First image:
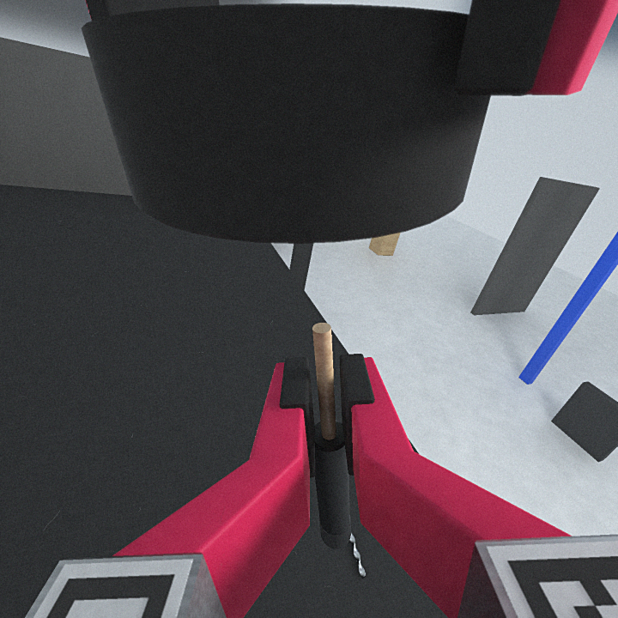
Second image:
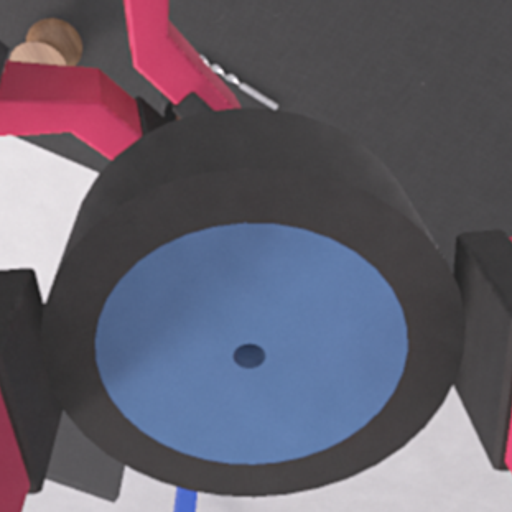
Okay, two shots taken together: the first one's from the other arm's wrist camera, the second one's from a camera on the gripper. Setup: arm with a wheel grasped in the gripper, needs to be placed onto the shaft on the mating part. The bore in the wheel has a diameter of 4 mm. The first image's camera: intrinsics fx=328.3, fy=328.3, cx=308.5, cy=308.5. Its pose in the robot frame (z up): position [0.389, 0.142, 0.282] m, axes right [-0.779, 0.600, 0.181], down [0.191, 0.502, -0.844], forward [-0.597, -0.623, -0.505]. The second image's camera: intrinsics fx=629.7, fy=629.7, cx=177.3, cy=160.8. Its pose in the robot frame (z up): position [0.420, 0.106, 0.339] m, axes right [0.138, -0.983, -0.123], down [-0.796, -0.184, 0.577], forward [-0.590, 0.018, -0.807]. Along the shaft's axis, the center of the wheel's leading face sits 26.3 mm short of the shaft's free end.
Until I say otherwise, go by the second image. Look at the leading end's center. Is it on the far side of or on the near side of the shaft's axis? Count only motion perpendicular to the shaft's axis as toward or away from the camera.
Far side

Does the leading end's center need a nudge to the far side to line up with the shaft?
No

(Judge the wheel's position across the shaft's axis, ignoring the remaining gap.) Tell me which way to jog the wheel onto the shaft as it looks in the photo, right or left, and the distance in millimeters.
Left, 4 millimeters

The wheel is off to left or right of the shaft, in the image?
Right

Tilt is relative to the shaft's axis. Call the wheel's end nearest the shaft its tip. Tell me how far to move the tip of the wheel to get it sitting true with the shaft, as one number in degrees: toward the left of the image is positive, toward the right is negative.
5°

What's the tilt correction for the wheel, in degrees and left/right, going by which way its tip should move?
5° left

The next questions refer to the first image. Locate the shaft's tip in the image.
[321, 327]

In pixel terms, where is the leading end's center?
[300, 183]

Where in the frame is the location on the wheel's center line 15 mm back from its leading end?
[298, 74]

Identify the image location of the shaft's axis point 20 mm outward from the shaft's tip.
[314, 228]

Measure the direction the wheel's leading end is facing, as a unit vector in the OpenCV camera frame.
[0.00, 0.82, 0.57]

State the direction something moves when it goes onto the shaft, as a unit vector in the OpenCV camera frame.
[0.08, 0.85, 0.52]

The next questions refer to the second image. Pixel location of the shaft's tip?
[195, 177]

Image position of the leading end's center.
[241, 267]

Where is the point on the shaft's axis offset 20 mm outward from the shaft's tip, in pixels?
[206, 234]

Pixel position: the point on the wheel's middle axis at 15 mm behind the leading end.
[247, 335]

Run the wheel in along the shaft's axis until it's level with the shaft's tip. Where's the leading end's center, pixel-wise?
[220, 186]

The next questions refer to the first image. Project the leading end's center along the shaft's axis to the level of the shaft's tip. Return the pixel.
[311, 315]

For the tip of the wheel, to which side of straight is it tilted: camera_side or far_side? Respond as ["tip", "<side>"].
["tip", "far_side"]

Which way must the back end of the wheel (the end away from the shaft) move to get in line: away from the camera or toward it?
Away from the camera
